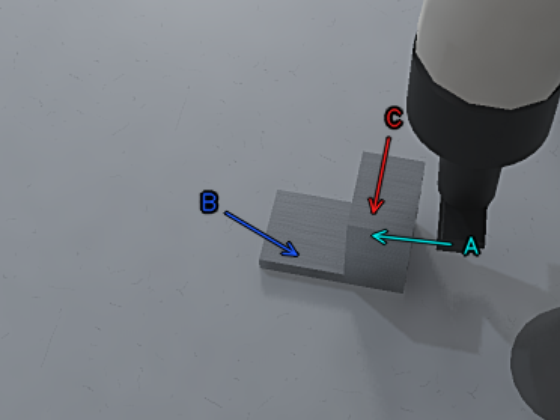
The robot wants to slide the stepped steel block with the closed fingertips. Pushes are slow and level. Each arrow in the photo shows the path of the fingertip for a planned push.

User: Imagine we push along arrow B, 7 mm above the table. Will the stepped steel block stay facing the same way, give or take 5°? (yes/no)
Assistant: no
